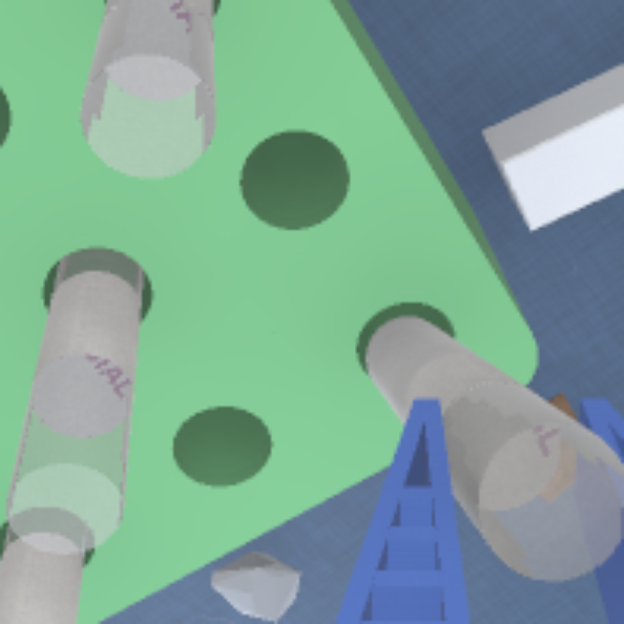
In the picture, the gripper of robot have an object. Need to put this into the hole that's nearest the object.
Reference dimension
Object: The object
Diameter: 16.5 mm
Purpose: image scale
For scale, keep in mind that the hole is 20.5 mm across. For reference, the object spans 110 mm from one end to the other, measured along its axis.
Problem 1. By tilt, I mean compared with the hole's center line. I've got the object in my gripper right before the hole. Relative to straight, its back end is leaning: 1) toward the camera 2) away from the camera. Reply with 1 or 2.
1
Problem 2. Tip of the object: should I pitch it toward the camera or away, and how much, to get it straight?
Toward, 25.3°
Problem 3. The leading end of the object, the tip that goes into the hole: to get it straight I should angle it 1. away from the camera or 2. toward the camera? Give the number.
2
